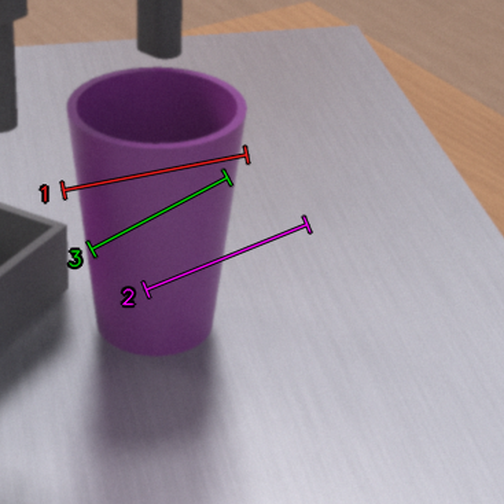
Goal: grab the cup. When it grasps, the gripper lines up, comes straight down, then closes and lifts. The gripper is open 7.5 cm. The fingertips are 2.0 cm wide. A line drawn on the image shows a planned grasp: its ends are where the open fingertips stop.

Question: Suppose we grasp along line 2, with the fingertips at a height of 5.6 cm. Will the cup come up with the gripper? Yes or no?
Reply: No
